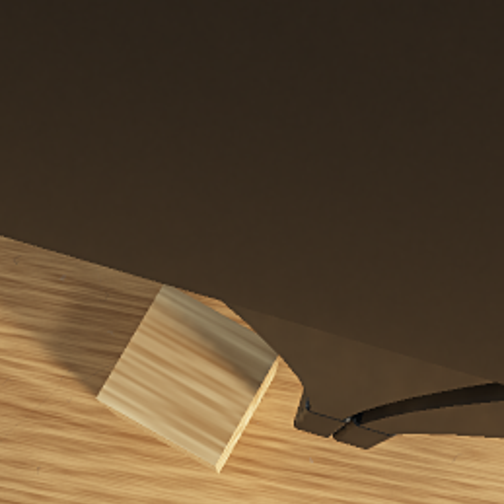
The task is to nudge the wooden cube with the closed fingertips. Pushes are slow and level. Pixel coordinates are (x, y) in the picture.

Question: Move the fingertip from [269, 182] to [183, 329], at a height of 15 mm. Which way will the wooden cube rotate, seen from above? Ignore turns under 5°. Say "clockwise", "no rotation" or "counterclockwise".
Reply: counterclockwise
